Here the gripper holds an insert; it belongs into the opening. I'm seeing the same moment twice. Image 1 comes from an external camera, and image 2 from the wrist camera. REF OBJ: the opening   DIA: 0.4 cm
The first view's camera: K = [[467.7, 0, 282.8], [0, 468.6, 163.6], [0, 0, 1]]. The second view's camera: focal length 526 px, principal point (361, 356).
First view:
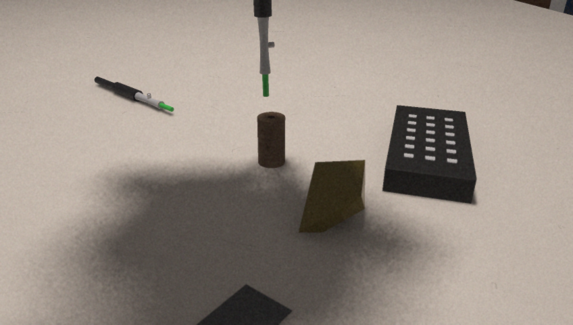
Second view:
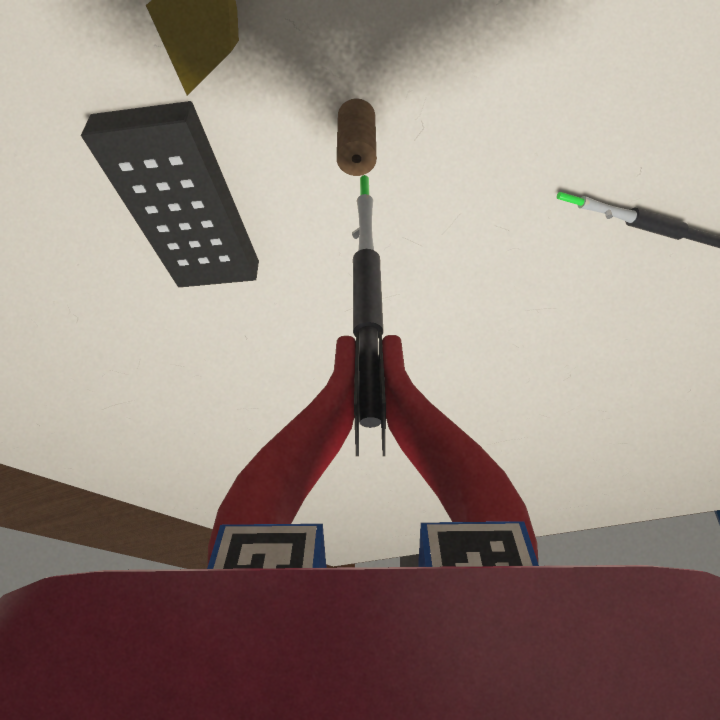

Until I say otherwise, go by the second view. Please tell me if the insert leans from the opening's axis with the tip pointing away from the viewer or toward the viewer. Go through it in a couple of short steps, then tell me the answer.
Tip at (364, 178)
50 mm back along its center line: (366, 272)
If it were straight, that would be at (365, 276)
The difference has a component of 4.3 px toward the viewer
At about 2.05 px/mm, that's 4.3 / 2.05 = 2.1 mm
Its tail end leans asin(2.1 / 50) = 2° that way, so its tip points away from the viewer
So: away

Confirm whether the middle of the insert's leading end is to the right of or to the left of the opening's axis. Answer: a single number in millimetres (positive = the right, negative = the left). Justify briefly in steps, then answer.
Tip at (364, 178), opening at (356, 159)
Gap along the axis ≈ 12.2 mm
Pushed straight in, it lands at (364, 158)
Its miss has a component of 7.6 px to the right
Scale that way ≈ 2.52 px/mm
Offset = 7.6 / 2.52 = 3.0 mm
So: 3.0

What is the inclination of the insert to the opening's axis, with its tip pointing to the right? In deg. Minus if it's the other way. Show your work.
Tip at (364, 178)
50 mm back along its center line: (366, 272)
If it were straight, that would be at (365, 276)
The difference has a component of 1.1 px to the right
At about 3.03 px/mm, that's 1.1 / 3.03 = 0.4 mm
Its tail end leans asin(0.4 / 50) = 0° that way
So: 0
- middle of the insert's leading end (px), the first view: (266, 95)
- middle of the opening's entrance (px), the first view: (271, 116)
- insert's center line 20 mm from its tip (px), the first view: (264, 60)
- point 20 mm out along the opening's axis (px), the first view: (271, 82)
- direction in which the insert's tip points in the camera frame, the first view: [0.02, 0.87, 0.50]
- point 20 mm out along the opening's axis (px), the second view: (356, 192)
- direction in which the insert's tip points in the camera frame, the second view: [-0.01, -0.81, 0.58]
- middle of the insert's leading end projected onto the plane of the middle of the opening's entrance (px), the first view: (266, 116)
